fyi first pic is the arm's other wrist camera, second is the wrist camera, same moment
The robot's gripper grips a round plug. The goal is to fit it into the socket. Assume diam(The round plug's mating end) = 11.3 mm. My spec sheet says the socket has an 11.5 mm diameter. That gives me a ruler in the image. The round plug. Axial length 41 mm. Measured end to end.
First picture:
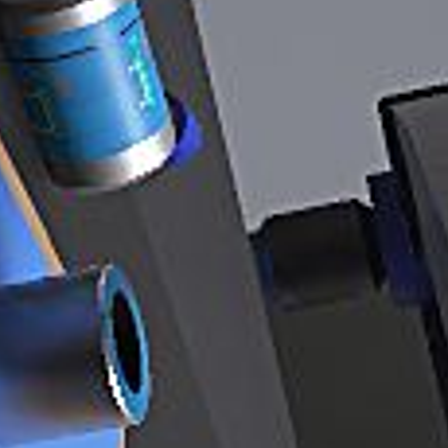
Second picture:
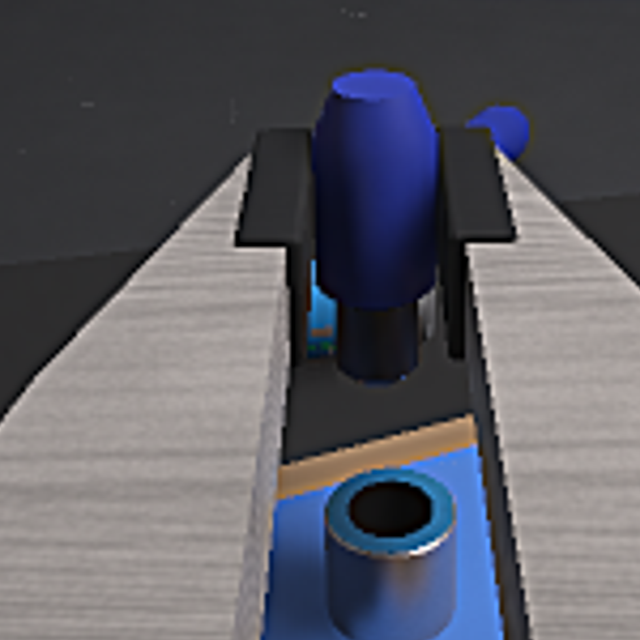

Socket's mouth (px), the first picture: [127, 342]
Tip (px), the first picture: [262, 267]
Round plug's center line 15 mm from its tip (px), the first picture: [388, 241]
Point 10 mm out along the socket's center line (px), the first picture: [215, 324]
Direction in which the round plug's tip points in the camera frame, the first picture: [-0.98, 0.21, 0.05]
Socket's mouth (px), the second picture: [390, 508]
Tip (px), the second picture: [377, 369]
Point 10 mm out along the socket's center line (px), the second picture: [390, 444]
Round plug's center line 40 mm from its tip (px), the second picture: [373, 93]
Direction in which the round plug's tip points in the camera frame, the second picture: [0.01, 0.95, 0.31]
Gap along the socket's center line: 15 mm
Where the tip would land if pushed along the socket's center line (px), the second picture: [379, 466]
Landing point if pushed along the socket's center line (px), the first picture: [134, 293]
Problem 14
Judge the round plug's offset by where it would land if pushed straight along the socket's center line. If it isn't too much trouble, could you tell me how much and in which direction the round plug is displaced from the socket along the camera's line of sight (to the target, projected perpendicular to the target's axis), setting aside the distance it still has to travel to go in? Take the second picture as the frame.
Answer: 9 mm away from the camera
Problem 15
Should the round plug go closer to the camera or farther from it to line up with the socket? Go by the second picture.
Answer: Closer
